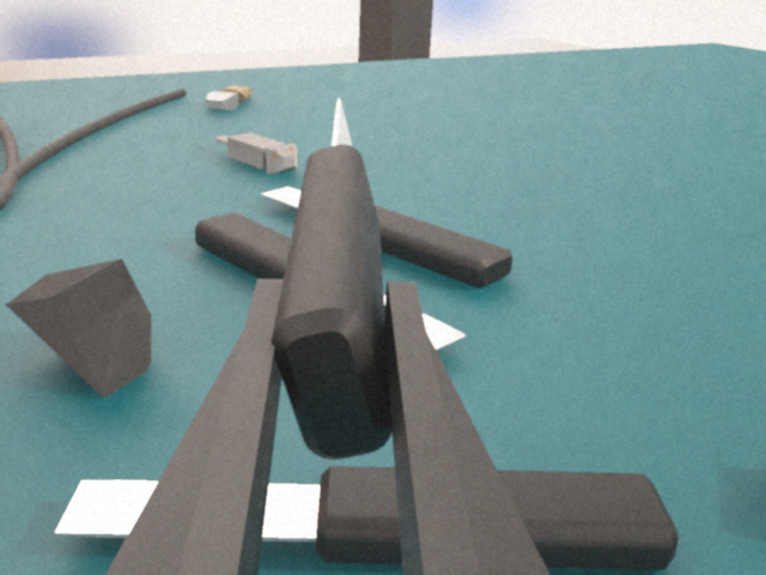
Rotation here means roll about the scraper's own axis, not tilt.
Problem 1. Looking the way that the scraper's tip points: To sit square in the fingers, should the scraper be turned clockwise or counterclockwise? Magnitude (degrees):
clockwise, 15.7°

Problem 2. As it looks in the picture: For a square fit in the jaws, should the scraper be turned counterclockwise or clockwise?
clockwise
